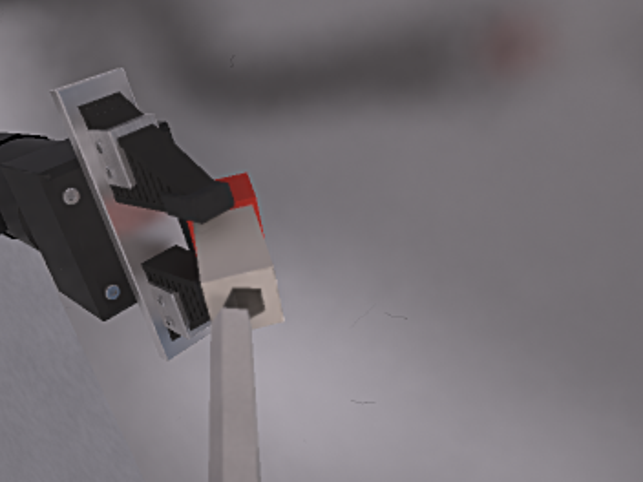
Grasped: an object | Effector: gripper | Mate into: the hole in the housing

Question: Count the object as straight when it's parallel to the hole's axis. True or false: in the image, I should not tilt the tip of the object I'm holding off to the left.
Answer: False
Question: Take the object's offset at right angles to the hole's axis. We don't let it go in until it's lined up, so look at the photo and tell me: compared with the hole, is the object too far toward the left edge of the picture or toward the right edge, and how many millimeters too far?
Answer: Toward the left edge, 3 mm
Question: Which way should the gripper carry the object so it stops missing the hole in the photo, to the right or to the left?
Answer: It should carry it to the right.
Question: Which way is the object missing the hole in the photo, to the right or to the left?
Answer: It's missing it to the left.
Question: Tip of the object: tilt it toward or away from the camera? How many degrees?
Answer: Away, 7°
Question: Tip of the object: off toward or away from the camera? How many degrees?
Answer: Toward, 7°
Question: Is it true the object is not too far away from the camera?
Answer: Yes
